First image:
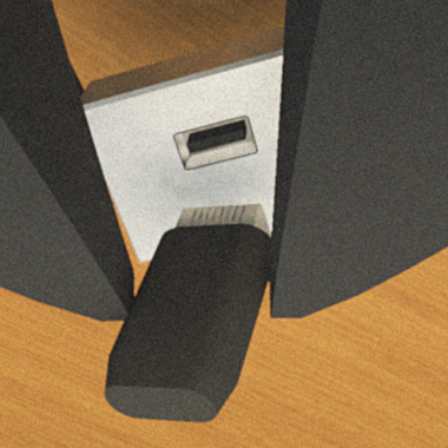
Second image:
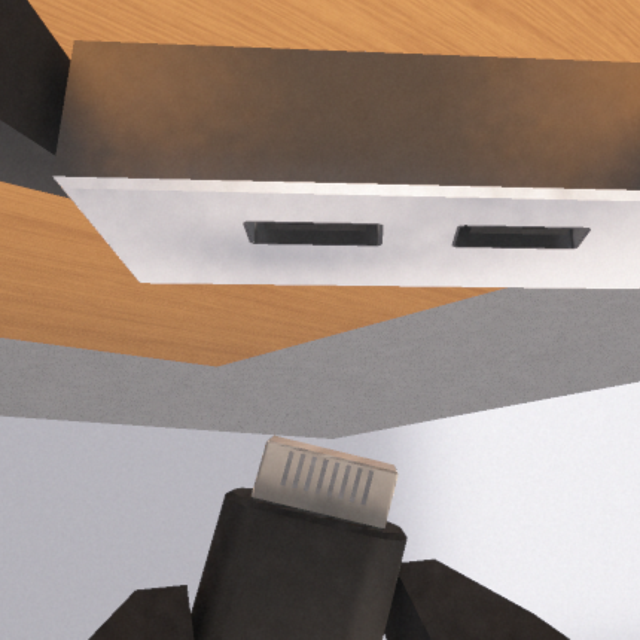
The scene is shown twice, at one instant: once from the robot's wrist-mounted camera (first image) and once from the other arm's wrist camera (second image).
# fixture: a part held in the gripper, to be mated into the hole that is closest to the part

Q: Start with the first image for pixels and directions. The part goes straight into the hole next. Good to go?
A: Not yet. Swing the part's rear end 8° right and 16° to the near side, pivoting on its tip. Turn it 2° counterclockwise, as seen from its rear end. Move the part 5 mm left and 3 mm to the near side. Then slide it straight in.
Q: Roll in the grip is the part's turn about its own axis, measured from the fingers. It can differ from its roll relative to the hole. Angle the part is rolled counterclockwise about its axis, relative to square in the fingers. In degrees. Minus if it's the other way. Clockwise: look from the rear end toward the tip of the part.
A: +15
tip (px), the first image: (227, 220)
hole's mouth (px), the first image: (215, 143)
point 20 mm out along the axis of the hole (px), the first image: (205, 190)
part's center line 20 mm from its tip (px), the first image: (195, 307)
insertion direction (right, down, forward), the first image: [0.07, -0.62, 0.78]
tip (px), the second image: (333, 453)
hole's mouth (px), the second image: (315, 233)
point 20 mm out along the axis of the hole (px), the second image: (307, 414)
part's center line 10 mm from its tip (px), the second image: (308, 547)
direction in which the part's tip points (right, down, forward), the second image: [0.24, -0.95, 0.20]
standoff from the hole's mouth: 23 mm
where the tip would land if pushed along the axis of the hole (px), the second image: (340, 247)
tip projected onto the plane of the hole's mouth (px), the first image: (236, 162)
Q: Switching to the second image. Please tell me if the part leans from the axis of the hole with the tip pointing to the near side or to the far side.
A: near side
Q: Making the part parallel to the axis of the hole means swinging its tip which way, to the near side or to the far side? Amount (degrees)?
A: 11° to the far side
